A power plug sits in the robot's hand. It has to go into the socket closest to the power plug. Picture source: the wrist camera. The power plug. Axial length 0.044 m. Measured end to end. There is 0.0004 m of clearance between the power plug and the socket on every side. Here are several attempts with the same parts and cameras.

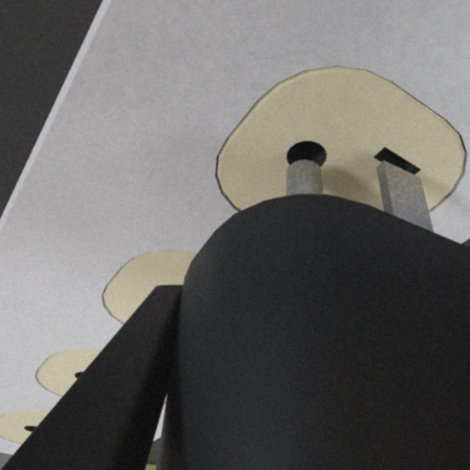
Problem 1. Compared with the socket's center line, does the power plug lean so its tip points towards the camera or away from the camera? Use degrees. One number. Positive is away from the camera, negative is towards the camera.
-2

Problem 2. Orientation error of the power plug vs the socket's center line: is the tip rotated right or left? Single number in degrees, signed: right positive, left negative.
1

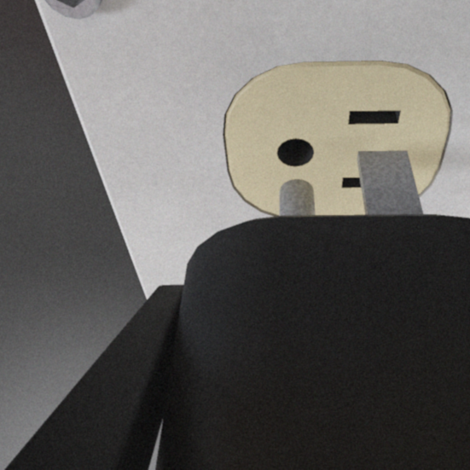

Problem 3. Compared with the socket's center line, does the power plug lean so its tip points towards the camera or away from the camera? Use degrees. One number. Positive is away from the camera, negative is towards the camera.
0

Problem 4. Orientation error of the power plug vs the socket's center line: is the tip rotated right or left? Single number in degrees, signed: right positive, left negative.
0

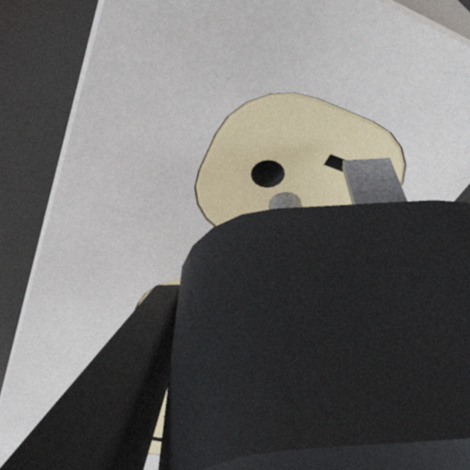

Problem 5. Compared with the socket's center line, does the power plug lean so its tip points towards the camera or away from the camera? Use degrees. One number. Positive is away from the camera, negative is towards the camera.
0

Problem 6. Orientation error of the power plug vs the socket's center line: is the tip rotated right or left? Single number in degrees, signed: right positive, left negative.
0

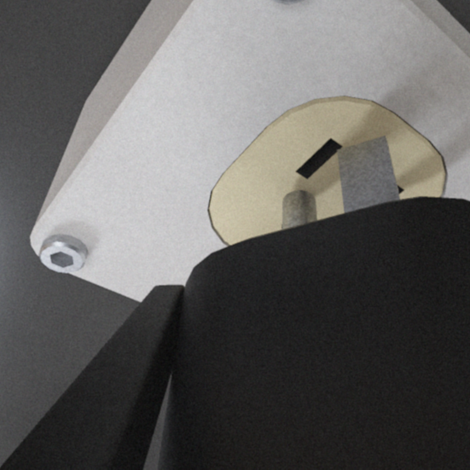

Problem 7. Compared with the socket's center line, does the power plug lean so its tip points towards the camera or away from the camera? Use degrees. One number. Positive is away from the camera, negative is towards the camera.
-4

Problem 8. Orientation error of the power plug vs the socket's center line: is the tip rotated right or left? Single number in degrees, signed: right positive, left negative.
5

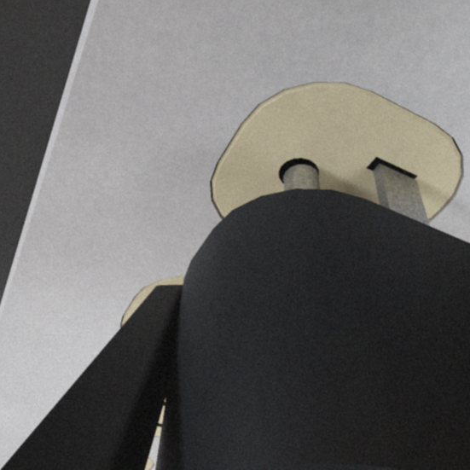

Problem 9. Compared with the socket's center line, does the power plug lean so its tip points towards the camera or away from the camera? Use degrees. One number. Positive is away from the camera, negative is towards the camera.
0

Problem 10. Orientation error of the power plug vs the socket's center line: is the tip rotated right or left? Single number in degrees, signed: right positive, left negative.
0

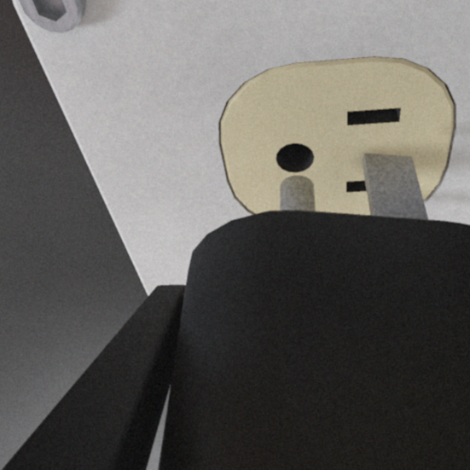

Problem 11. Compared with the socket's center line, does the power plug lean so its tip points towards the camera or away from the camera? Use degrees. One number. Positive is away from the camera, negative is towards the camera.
-2

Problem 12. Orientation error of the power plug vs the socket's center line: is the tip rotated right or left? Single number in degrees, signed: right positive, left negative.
0

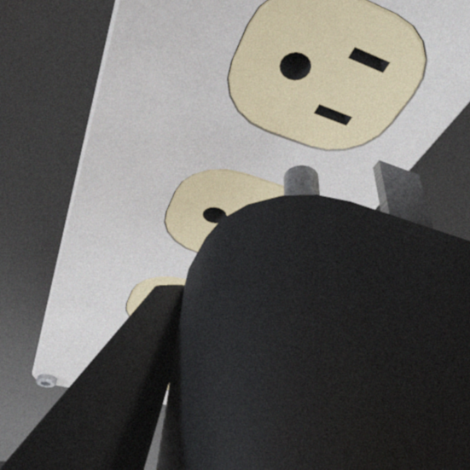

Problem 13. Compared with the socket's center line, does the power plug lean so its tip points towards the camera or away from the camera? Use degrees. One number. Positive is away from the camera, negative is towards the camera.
0

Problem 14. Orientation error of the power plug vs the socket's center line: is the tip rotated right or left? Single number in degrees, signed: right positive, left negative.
0

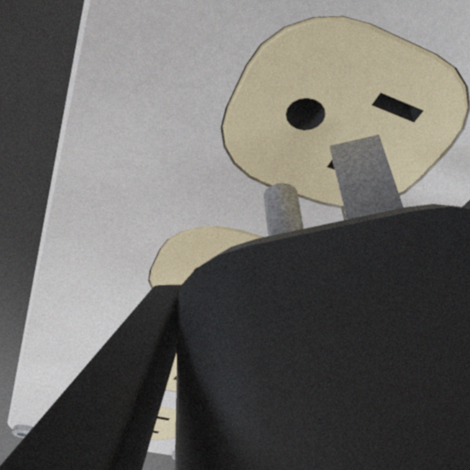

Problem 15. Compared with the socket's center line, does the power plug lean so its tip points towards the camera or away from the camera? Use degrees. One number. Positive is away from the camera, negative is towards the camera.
-5

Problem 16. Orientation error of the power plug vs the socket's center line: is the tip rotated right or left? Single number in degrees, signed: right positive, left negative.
-6
